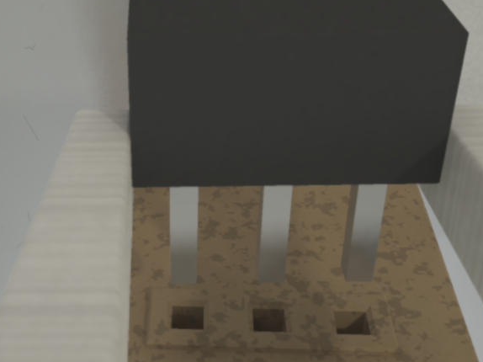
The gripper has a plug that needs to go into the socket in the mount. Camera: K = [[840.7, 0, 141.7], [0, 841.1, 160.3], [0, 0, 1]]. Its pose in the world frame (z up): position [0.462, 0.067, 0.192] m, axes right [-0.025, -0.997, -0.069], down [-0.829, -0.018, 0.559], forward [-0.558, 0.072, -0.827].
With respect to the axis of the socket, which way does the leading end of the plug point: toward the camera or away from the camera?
toward

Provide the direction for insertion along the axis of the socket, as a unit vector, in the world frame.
[-1.00, 0.00, 0.00]

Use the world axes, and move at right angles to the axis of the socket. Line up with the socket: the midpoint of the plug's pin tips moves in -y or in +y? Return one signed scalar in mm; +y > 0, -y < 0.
-1

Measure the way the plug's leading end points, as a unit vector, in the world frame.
[-1.00, 0.00, 0.04]

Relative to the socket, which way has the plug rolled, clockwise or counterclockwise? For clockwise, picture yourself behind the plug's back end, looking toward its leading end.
counterclockwise

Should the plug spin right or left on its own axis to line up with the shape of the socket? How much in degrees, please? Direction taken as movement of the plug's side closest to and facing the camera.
4° left

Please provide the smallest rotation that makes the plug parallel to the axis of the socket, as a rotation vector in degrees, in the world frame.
[0, -2, 0]

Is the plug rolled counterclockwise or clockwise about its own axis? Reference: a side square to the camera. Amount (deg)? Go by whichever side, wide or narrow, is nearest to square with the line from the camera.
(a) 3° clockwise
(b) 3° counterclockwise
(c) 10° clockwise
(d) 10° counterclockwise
d

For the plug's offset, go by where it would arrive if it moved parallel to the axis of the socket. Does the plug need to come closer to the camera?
No.

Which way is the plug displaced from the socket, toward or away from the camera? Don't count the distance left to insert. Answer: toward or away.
toward

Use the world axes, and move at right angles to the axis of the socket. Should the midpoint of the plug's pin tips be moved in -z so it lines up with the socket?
yes

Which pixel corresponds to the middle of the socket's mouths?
(269, 316)

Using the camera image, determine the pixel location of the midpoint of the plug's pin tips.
(269, 274)

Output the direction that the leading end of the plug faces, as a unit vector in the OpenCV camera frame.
[0.02, 0.85, 0.53]

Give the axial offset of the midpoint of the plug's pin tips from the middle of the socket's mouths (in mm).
10

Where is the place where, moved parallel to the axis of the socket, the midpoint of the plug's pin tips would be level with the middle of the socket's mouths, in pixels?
(265, 324)

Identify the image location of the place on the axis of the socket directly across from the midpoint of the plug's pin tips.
(273, 266)

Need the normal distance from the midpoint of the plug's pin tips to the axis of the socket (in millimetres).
2
